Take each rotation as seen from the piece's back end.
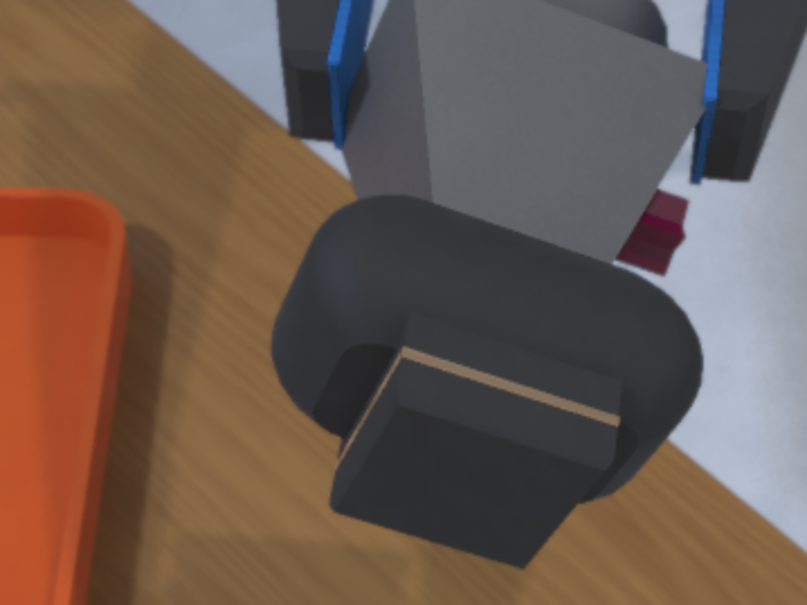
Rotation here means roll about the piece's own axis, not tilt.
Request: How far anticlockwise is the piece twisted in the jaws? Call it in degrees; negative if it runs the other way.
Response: +19
